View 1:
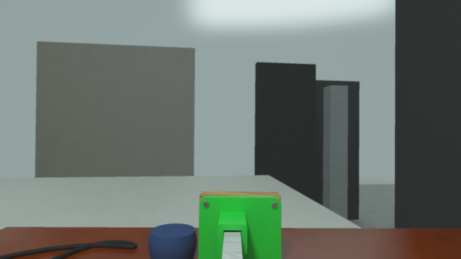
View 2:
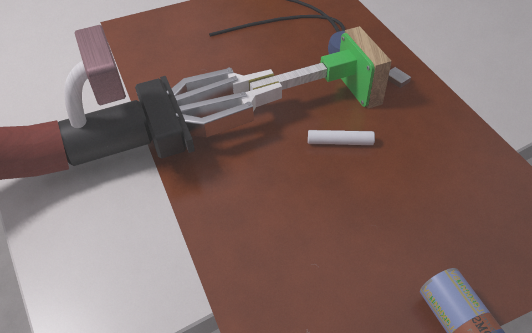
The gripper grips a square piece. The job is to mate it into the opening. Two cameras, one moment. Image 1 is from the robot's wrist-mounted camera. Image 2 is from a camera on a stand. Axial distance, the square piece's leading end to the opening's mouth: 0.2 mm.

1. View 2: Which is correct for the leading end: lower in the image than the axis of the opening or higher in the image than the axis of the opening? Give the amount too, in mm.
0 mm
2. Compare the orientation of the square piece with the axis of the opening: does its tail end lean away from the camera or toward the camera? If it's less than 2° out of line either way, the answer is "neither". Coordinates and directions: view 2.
neither
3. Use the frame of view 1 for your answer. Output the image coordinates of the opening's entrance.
(232, 239)
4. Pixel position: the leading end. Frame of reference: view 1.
(232, 240)
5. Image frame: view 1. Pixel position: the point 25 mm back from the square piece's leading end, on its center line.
(232, 256)
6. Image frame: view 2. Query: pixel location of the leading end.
(324, 69)
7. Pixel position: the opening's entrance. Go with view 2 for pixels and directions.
(324, 69)
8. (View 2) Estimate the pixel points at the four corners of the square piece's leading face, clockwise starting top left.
(322, 62), (327, 68), (326, 77), (321, 70)
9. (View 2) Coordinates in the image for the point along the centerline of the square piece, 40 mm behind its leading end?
(288, 80)
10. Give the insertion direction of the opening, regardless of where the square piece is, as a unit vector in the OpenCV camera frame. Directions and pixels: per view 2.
[0.93, -0.29, 0.23]
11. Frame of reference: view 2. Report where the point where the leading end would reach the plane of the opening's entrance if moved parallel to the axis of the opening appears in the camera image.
(324, 69)
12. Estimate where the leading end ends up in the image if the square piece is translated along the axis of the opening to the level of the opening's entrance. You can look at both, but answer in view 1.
(232, 240)
